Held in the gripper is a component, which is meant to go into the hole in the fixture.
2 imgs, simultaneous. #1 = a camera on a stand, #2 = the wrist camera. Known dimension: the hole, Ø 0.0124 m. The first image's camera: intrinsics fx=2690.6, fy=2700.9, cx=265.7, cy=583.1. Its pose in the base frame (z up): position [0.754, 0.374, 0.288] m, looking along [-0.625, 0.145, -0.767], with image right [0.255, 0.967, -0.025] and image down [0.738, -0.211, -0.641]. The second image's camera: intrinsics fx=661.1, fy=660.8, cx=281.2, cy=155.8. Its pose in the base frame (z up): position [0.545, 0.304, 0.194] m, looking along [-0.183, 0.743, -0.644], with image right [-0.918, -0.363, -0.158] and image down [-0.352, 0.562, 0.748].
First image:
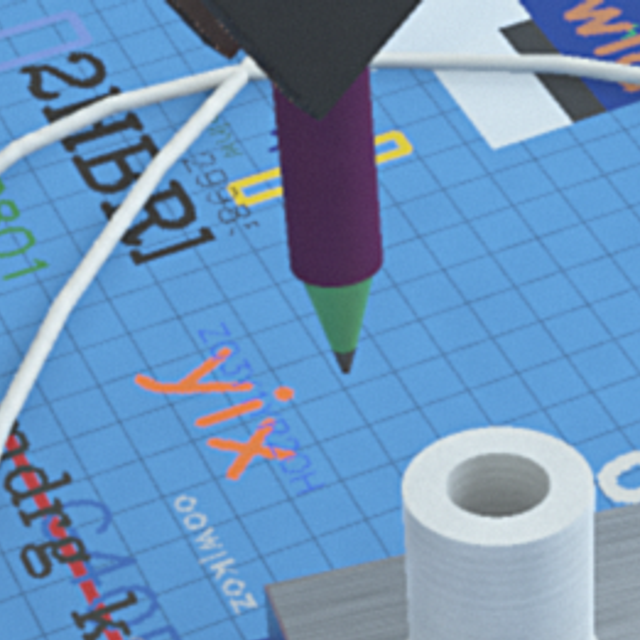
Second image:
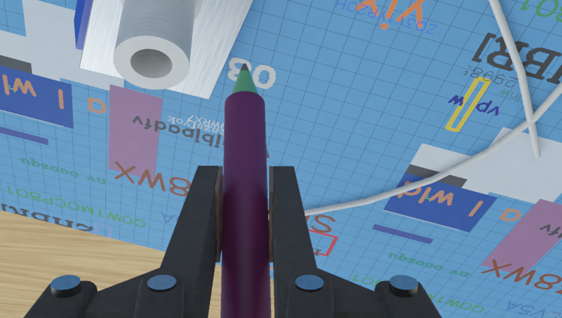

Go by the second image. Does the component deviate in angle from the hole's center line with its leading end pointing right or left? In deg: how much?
1° left

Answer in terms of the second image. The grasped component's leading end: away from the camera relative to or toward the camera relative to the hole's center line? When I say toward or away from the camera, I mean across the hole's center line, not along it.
Toward

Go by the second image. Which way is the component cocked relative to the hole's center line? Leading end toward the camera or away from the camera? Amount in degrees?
1° away

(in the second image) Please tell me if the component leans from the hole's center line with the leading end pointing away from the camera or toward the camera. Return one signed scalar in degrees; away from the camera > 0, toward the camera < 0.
1
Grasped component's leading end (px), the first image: [346, 371]
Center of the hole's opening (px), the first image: [497, 484]
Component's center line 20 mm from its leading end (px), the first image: [333, 232]
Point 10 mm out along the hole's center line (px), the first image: [496, 415]
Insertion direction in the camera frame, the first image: [0.07, 0.77, 0.64]
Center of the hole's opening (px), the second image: [151, 63]
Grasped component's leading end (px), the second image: [244, 64]
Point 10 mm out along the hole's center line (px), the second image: [147, 88]
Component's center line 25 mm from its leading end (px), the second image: [244, 129]
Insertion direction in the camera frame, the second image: [-0.01, -0.80, 0.60]
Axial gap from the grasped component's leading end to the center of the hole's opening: 1.9 mm
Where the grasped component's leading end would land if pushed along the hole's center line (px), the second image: [244, 60]
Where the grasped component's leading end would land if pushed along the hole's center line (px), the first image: [346, 383]

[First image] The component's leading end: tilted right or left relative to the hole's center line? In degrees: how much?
1° right
